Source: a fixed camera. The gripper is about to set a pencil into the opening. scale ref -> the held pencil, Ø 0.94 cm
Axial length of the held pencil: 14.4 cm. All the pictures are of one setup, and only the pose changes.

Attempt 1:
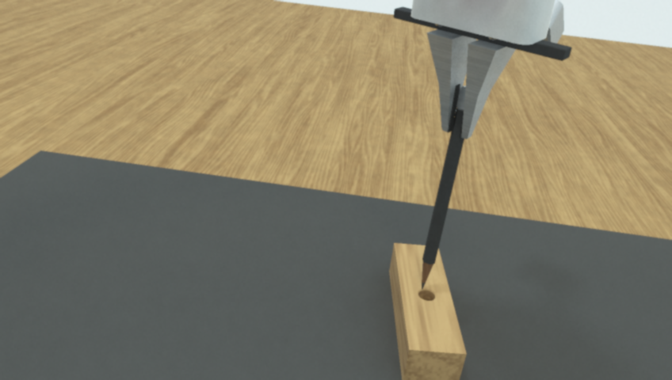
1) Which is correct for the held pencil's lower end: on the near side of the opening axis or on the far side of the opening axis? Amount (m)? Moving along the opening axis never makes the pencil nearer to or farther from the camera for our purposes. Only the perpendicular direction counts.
Far side, 0.0043 m
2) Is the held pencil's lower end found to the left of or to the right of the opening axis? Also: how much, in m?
Left, 0.0041 m
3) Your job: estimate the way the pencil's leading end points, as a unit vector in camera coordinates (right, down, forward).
[-0.15, 0.93, 0.34]

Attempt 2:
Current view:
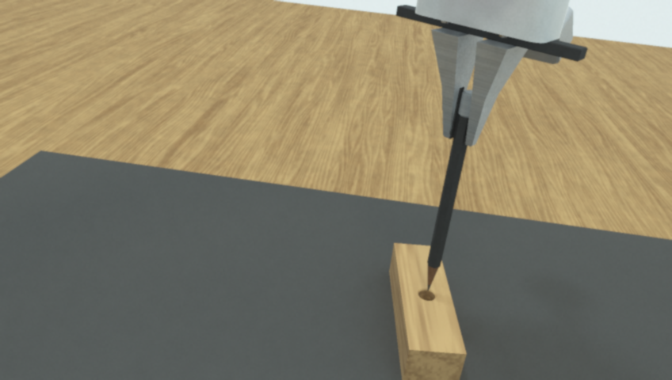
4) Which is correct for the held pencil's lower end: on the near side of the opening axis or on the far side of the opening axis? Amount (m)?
0.0000 m
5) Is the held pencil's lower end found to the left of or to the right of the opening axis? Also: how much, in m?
0.0000 m
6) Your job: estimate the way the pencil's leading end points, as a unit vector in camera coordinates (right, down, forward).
[-0.09, 0.87, 0.48]

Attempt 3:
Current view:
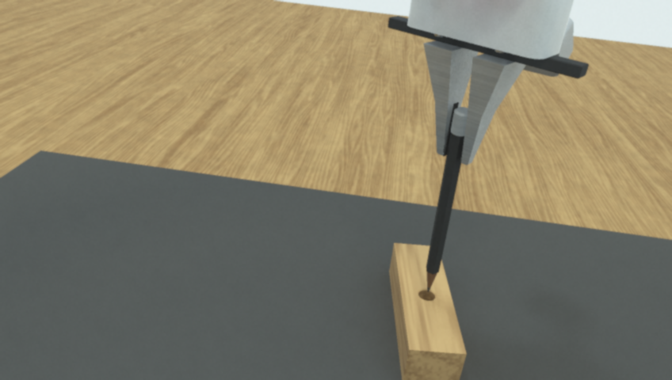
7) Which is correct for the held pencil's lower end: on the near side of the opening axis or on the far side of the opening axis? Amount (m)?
Near side, 0.0001 m
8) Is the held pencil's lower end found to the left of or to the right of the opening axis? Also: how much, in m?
Right, 0.0003 m
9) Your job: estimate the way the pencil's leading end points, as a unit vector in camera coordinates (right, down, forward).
[-0.03, 0.79, 0.61]

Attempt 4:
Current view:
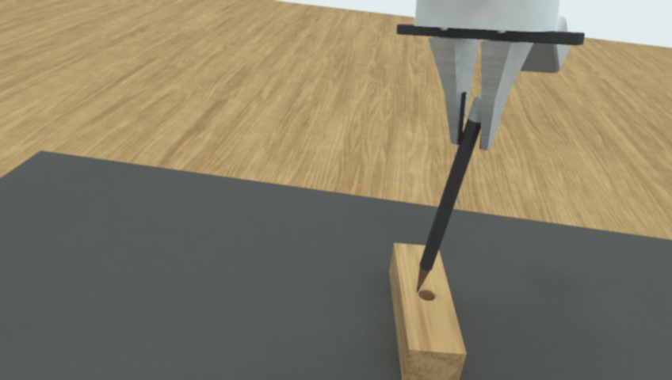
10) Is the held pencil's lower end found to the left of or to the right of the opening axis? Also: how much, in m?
Left, 0.0070 m
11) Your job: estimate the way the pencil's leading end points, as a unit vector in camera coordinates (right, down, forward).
[-0.20, 0.87, 0.46]

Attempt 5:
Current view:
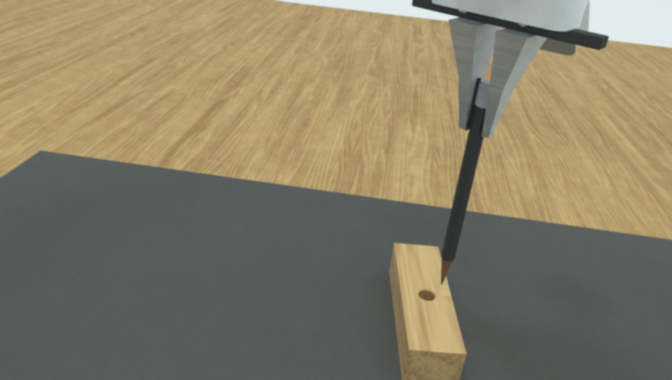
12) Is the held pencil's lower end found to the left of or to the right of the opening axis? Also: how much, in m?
Right, 0.0080 m
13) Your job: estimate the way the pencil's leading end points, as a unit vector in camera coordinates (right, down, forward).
[-0.09, 0.87, 0.48]

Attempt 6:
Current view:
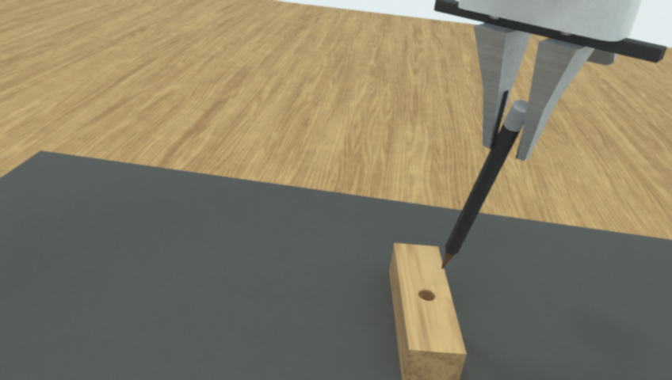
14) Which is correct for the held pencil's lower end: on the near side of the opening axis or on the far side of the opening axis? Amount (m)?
Far side, 0.0028 m
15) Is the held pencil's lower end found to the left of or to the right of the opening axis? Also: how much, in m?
Right, 0.0061 m
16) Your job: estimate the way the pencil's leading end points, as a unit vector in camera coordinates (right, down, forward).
[-0.13, 0.66, 0.74]

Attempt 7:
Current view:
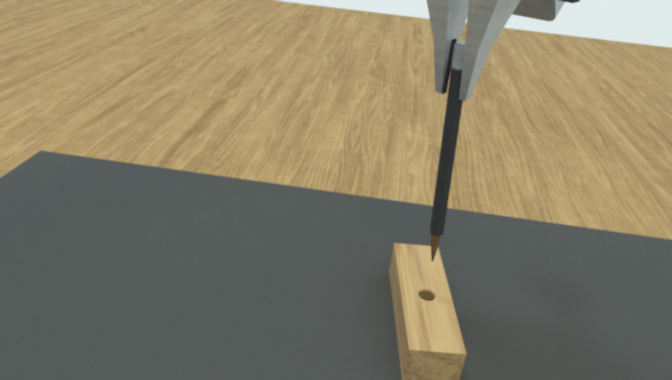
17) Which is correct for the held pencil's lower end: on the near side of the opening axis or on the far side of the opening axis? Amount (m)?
Near side, 0.0020 m
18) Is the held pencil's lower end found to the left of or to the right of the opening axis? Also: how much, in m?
Left, 0.0013 m
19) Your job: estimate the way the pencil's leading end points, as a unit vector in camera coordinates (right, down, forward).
[-0.04, 0.90, 0.44]

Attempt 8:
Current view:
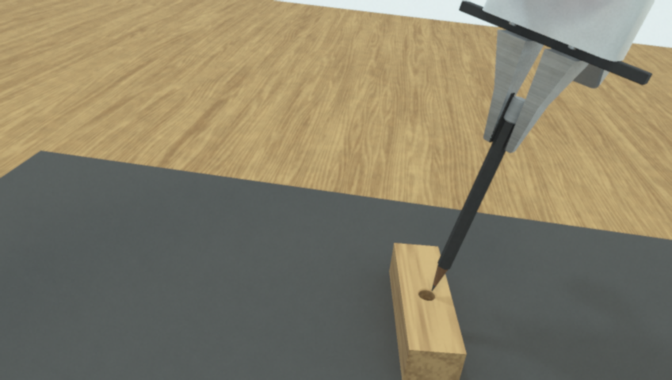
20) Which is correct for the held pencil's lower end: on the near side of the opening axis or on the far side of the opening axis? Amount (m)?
Near side, 0.0017 m
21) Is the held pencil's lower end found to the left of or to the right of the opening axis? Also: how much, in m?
Right, 0.0027 m
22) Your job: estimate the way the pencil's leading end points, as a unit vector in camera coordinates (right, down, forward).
[-0.27, 0.85, 0.46]
